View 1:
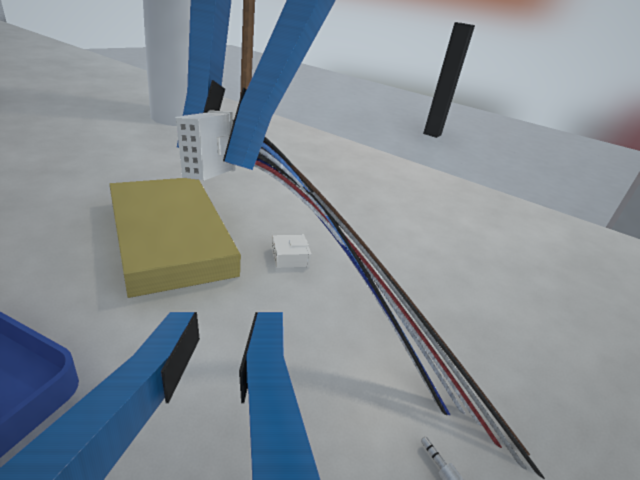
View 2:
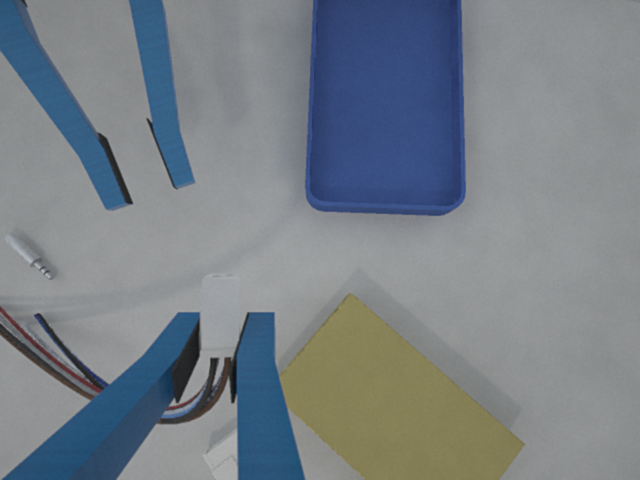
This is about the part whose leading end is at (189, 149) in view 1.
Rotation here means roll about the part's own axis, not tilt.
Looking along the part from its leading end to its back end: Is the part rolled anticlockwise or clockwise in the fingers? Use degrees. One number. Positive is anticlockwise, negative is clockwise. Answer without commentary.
9
